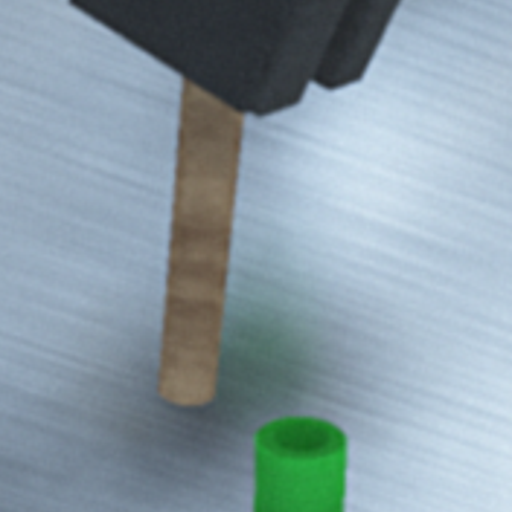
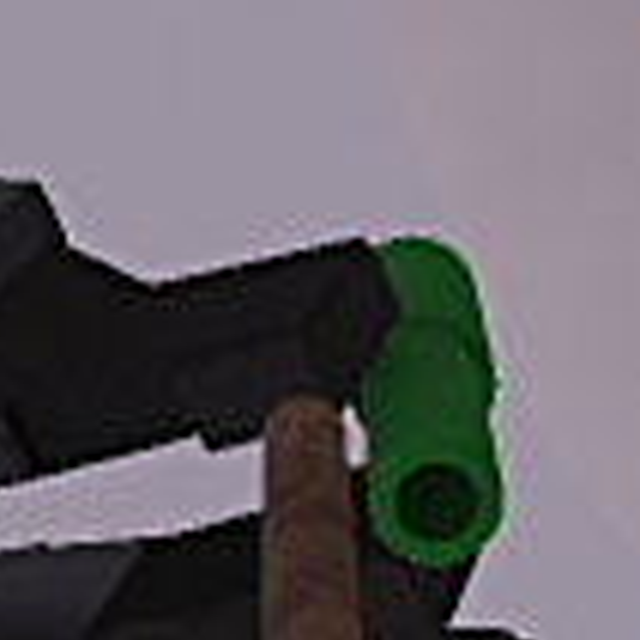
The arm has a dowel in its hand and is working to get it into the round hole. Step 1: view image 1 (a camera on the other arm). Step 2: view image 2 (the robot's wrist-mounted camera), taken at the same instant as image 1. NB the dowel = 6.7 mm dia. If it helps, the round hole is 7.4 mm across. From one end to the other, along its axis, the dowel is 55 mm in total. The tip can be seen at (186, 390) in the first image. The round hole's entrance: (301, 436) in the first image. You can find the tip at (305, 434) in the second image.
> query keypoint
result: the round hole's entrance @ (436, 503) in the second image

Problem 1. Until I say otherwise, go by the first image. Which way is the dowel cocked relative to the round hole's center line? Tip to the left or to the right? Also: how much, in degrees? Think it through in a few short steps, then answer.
Tip at (186, 390)
30 mm back along its center line: (209, 137)
If it were straight, that would be at (179, 134)
The difference has a component of 30.4 px to the right
At about 9.64 px/mm, that's 30.4 / 9.64 = 3.2 mm
Its rear end leans asin(3.2 / 30) = 6° that way, so its tip points to the left
Answer: 6 deg left
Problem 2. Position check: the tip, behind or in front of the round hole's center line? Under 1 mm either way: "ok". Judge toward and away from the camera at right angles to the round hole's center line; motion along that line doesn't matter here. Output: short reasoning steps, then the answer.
The first image: tip at (186, 390), round hole at (301, 436)
The second image: tip at (305, 434), round hole at (436, 503)
Let g be the gap along the axis, d the offset away from the first image's camera, and s the offset to the right in the first image
s ≈ -13.9 mm
In the first image it looks 4.9 mm out along the axis: 0.87 g + 0.49 d + 0.03 s = 4.9
In the second image it looks -9.8 mm across the axis (right is positive): 0.94 d + 0.34 s = -9.8
Solving: g = 9.2 mm, d = -5.4 mm
Answer: in front
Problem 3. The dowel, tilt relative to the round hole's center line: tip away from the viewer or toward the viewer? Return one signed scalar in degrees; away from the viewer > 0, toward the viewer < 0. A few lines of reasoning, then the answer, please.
If it were straight, the dowel would be seen about 63° from end-on
It's seen about 62° from end-on
Its rear end leans 63 - 62 = 1° toward the viewer, so its tip points away from the viewer
Answer: 1
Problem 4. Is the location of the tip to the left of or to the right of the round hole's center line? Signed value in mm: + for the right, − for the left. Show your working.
Tip at (186, 390), round hole at (301, 436)
Gap along the axis ≈ 9.1 mm
Pushed straight in, it lands at (188, 458)
Its miss has a component of 113.1 px to the left
Scale that way ≈ 8.14 px/mm
Offset = 113.1 / 8.14 = 13.9 mm
Answer: -13.9
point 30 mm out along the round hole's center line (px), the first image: (307, 205)
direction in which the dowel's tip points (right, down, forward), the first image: [-0.11, 0.90, 0.43]
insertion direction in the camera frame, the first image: [0.00, 0.91, 0.41]
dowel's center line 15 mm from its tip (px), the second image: (308, 529)
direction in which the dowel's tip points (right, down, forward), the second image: [0.03, -0.39, 0.92]
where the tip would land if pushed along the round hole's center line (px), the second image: (306, 394)
